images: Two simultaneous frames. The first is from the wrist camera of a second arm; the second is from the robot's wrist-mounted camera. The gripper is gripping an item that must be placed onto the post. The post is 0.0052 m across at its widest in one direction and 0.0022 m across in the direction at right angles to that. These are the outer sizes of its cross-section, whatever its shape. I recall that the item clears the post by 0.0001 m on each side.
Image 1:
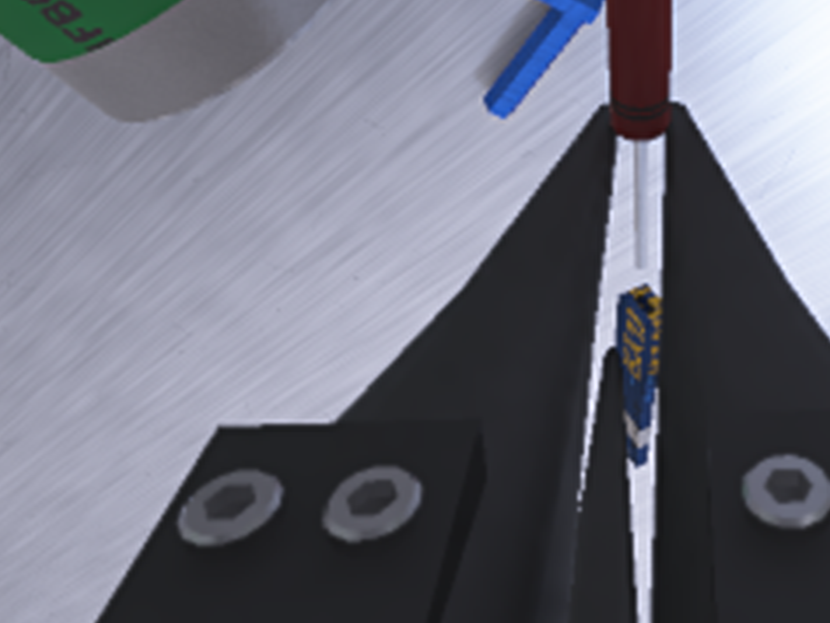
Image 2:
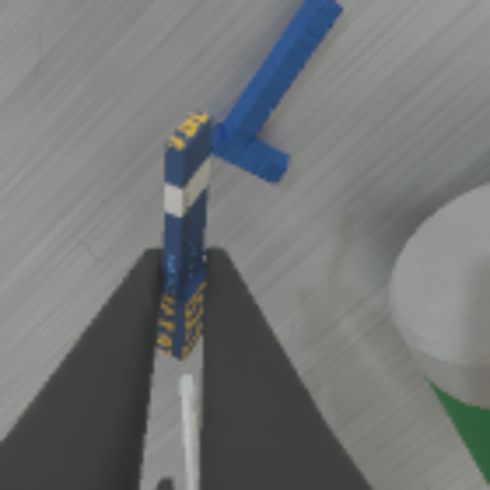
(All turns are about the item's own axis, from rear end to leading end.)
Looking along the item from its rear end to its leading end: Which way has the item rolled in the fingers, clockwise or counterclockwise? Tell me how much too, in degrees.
clockwise, 27 degrees
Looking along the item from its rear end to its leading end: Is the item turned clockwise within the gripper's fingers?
yes
